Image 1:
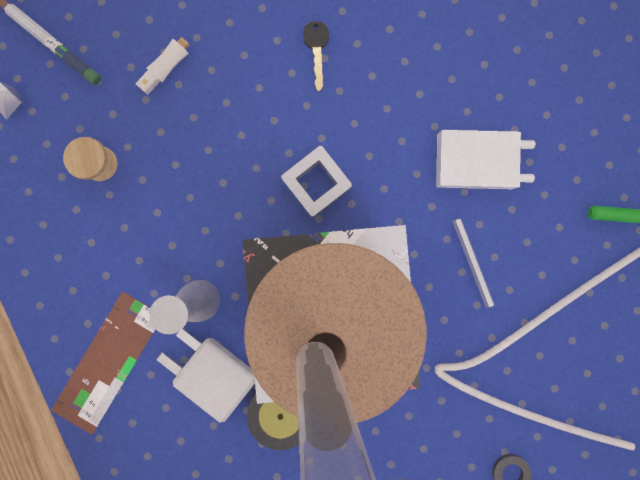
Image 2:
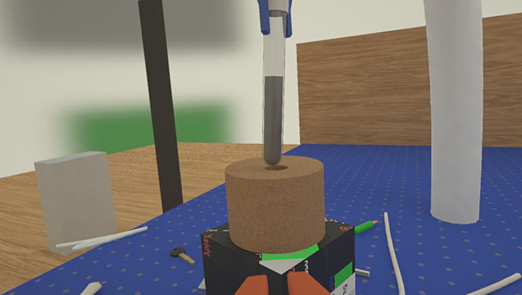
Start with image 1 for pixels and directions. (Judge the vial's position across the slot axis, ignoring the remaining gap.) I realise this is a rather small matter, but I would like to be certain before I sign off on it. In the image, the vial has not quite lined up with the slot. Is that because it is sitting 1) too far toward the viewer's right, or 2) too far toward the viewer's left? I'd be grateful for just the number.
2

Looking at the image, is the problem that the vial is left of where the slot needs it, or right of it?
It's left of it.

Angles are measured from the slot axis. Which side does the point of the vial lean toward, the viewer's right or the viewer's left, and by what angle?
The viewer's left, 3°

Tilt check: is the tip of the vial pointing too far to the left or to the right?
left

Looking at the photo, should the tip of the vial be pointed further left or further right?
It should be pointed further right.

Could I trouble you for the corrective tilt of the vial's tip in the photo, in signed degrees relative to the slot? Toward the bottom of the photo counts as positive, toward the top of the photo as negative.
+2°
